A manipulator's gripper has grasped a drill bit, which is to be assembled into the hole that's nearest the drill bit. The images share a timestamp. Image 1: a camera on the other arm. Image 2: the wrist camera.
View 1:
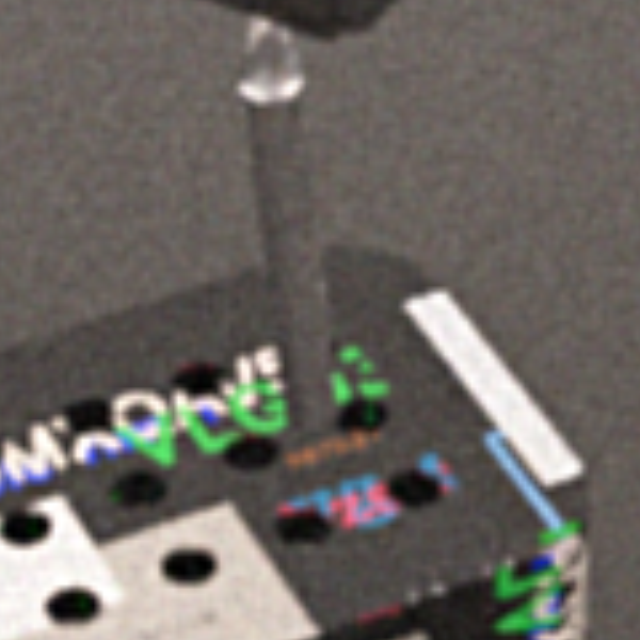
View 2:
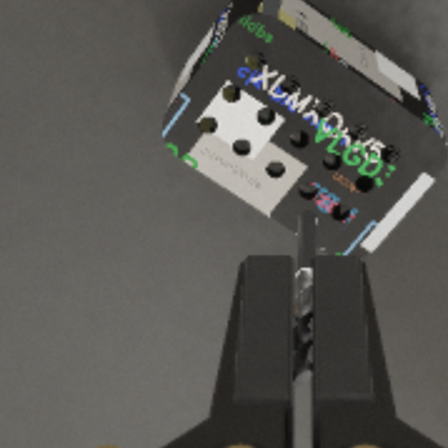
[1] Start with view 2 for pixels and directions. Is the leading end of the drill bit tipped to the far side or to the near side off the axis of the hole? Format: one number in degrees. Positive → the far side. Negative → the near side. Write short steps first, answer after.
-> If it were straight, the drill bit would be seen about 28° from end-on
It's seen about 24° from end-on
Its back end leans 28 - 24 = 4° to the near side, so its leading end points to the far side
So: 4

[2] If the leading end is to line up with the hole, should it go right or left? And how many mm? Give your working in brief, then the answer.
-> Leading end at [308, 218], hole at [308, 191]
Gap along the axis ≈ 9.8 mm
Pushed straight in, it lands at [308, 195]
Its miss has a component of 0.2 px right
Scale that way ≈ 4.96 px/mm
Offset = 0.2 / 4.96 = 0.0 mm
So: 0.0 mm

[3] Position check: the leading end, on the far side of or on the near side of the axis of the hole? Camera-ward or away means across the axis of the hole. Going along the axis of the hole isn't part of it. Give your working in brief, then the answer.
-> View 2: leading end at [308, 218], hole at [308, 191]
View 1: leading end at [311, 417], hole at [302, 527]
Let g be the gap along the axis, d the offset away from view 2's camera, and s the offset to the right in view 2
s ≈ 0.0 mm
In view 2 it looks 5.1 mm out along the axis: 0.44 g + 0.9 d = 5.1
In view 1 it looks 6.8 mm out along the axis: 0.73 g - 0.34 d + 0.59 s = 6.8
Solving: g = 9.7 mm, d = 0.9 mm
So: far side

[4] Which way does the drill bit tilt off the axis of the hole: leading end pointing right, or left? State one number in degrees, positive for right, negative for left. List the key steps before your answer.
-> Leading end at [308, 218]
50 mm back along its center line: [303, 354]
If it were straight, that would be at [307, 375]
The difference has a component of 3.9 px left
At about 6.81 px/mm, that's 3.9 / 6.81 = 0.6 mm
Its back end leans asin(0.6 / 50) = 1° that way, so its leading end points right
So: 1
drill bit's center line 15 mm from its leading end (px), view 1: [288, 224]
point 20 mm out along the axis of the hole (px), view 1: [293, 285]
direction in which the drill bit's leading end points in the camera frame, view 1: [0.08, 0.67, 0.74]
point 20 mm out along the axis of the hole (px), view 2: [307, 239]
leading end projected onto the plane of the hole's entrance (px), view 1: [315, 531]

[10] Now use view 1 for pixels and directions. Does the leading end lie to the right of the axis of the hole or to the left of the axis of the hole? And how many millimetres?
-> 0.8 mm right
